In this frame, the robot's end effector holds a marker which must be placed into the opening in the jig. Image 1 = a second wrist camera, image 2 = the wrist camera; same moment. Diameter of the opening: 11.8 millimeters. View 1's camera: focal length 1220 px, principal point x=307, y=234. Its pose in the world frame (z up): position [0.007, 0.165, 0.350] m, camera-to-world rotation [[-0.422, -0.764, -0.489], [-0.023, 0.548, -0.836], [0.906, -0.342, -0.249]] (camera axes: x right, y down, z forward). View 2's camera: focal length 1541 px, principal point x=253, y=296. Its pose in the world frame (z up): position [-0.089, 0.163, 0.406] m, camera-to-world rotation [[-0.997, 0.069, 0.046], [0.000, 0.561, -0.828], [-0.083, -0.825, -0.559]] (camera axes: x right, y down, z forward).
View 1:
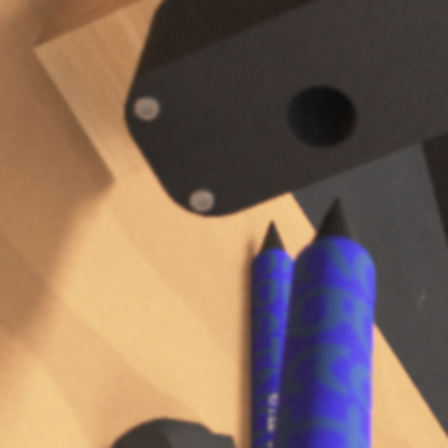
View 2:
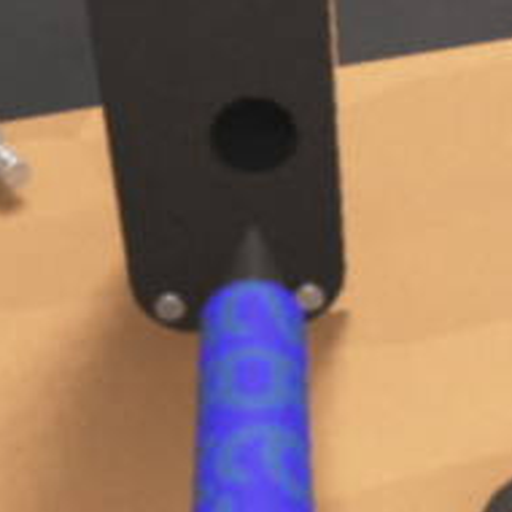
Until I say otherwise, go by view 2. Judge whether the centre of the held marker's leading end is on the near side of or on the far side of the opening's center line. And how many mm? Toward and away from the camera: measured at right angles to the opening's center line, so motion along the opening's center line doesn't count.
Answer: near side, 3.2 mm
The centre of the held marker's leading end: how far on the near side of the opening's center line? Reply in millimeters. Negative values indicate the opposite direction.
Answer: +3.2
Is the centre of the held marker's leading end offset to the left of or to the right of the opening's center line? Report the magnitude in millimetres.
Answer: left, 0.2 mm
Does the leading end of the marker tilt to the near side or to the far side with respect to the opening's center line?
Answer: near side
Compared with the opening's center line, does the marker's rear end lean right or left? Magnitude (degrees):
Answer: 0 degrees
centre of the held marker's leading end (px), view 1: x=337, y=201
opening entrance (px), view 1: x=320, y=118
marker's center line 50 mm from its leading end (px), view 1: x=322, y=431
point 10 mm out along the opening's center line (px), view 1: x=320, y=146
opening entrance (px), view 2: x=253, y=138
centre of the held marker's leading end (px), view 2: x=252, y=231
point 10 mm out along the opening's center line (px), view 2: x=253, y=175
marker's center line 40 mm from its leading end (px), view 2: x=252, y=460
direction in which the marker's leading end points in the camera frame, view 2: [0.00, -0.59, 0.81]
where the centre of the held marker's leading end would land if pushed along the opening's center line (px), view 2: x=252, y=117
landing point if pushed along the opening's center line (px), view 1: x=338, y=111
